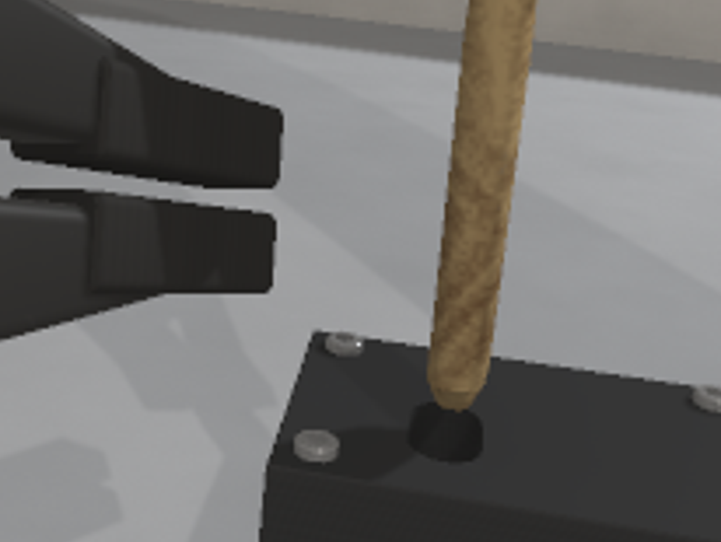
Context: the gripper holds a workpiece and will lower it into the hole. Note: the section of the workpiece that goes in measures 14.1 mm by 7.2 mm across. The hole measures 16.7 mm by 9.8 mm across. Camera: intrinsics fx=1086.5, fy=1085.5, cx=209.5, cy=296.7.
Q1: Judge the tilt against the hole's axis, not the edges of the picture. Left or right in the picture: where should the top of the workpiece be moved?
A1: Right

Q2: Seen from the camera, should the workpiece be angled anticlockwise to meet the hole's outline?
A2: Yes
